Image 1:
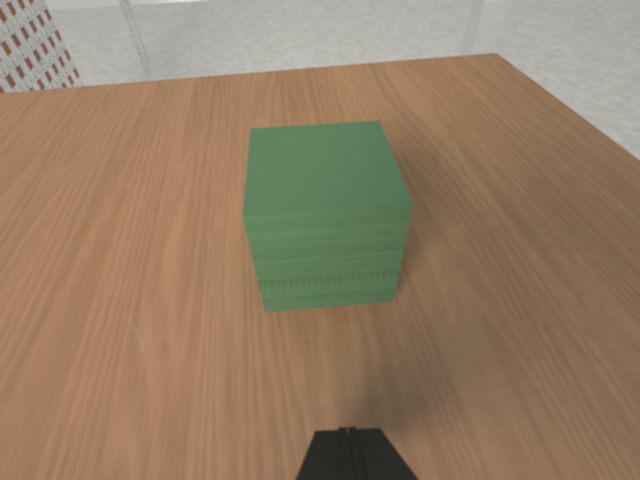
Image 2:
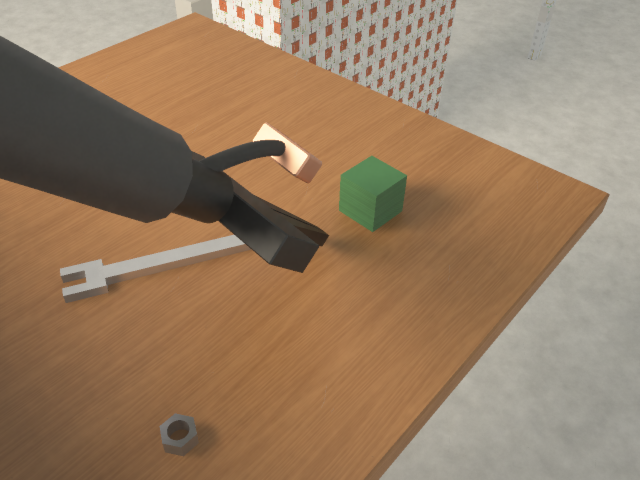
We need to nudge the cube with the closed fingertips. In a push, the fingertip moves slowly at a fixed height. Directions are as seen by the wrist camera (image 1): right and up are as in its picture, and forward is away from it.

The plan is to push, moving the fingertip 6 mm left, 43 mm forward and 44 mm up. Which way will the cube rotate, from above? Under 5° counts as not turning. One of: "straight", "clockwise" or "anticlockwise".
straight
